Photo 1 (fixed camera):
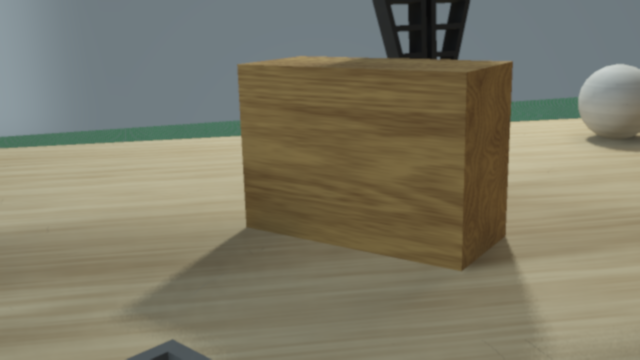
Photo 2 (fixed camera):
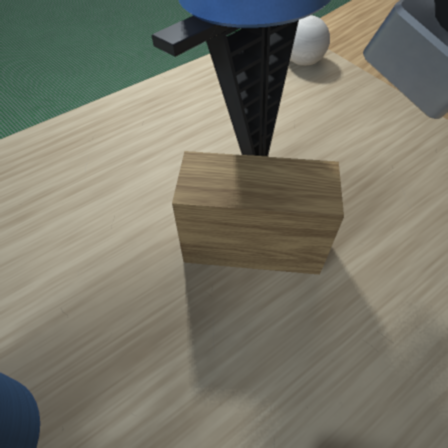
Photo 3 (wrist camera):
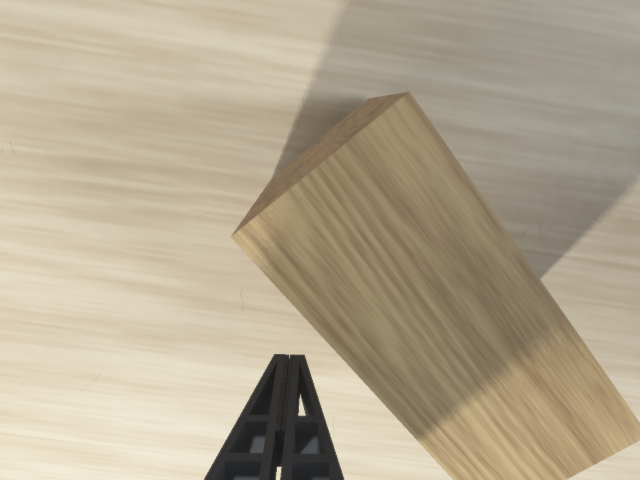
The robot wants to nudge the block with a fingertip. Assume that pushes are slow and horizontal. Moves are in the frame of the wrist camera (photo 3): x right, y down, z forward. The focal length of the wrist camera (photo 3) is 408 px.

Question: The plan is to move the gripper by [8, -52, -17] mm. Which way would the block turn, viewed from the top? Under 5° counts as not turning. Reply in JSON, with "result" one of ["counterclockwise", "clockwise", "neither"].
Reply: {"result": "clockwise"}

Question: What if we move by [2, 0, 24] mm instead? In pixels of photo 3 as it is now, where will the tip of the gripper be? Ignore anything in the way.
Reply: [299, 351]
